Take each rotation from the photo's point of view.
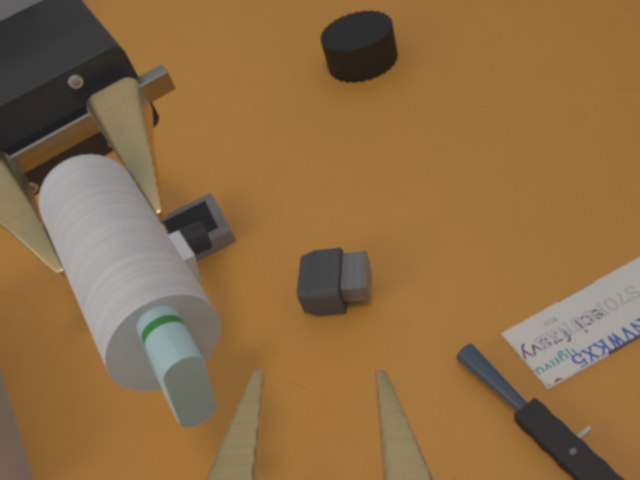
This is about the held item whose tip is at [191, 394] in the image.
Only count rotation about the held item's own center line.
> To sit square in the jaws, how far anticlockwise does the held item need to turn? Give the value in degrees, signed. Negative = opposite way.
12.2
